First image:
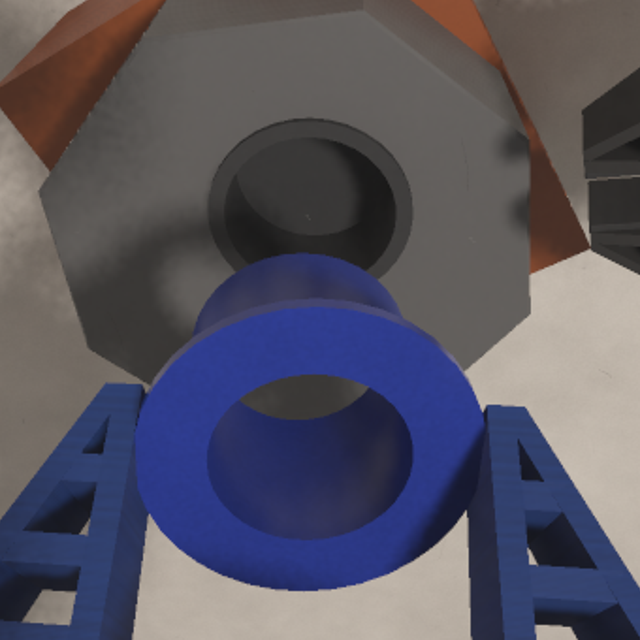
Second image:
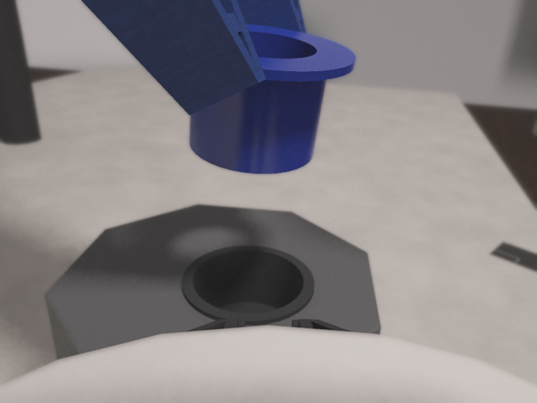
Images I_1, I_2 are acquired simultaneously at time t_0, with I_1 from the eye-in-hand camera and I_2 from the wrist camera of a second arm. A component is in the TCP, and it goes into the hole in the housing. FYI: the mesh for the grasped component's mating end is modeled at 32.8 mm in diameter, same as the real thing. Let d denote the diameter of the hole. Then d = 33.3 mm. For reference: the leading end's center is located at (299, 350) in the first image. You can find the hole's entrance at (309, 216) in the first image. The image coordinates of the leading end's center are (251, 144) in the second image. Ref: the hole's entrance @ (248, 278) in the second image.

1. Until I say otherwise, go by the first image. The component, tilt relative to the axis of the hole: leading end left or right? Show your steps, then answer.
Leading end at (299, 350)
20 mm back along its center line: (307, 431)
If it were straight, that would be at (292, 443)
The difference has a component of 13.8 px right
At about 7.59 px/mm, that's 13.8 / 7.59 = 1.8 mm
Its tail end leans asin(1.8 / 20) = 5° that way, so its leading end points left
=> Left
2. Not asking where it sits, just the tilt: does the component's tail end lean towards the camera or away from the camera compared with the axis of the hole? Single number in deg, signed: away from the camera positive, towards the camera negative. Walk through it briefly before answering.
If it were straight, the component would be seen about 38° from end-on
It's seen about 32° from end-on
Its tail end leans 38 - 32 = 6° towards the camera, so its leading end points away from the camera
=> -6
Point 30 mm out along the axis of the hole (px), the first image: (303, 305)
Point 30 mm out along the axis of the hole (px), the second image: (250, 186)
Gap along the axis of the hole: 41.8 mm
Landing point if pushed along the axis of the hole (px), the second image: (248, 278)
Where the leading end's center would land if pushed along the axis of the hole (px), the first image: (309, 216)
